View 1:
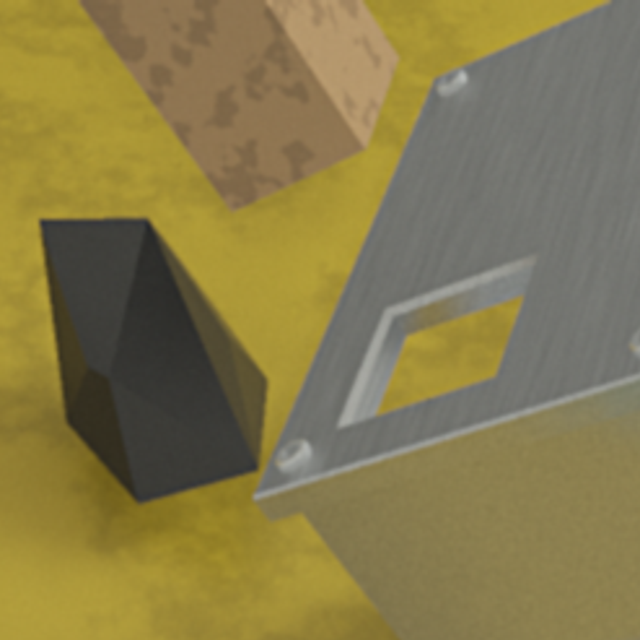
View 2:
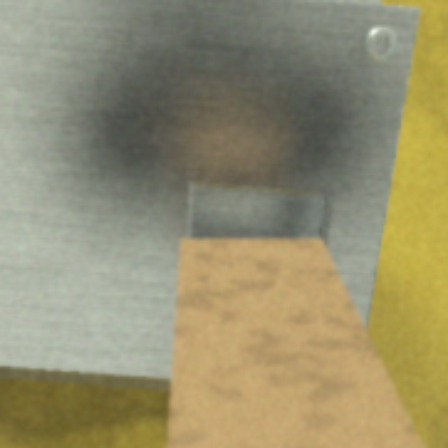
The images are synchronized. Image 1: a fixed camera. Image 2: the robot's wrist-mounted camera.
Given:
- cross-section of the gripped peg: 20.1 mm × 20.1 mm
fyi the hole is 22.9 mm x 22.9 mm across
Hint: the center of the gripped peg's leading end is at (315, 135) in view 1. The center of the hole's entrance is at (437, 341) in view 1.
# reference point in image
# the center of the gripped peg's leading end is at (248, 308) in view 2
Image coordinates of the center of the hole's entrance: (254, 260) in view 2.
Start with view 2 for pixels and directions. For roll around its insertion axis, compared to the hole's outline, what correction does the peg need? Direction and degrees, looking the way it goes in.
Clockwise 4.4°
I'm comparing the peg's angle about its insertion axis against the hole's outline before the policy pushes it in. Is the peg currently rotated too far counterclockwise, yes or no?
Yes.
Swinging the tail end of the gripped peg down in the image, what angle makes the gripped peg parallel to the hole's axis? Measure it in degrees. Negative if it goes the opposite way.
0.0
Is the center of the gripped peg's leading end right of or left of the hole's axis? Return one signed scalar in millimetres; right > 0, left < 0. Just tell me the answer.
-3
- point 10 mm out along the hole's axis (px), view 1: (398, 283)
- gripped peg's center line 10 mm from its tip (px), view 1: (271, 70)
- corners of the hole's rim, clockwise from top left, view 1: (389, 311), (531, 259), (490, 373), (344, 422)
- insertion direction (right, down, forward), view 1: [0.57, 0.63, 0.53]
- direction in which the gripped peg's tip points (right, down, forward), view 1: [0.57, 0.63, 0.53]
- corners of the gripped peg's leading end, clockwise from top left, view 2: (180, 238), (321, 238), (312, 373), (181, 373)
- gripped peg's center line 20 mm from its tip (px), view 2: (256, 352)
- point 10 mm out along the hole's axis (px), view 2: (257, 275)
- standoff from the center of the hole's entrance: 32 mm
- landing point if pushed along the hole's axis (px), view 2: (240, 255)
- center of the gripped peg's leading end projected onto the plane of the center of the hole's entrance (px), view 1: (446, 326)
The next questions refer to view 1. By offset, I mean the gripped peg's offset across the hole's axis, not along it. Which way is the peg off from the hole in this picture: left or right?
right
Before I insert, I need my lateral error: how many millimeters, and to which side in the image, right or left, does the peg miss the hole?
2 mm, right
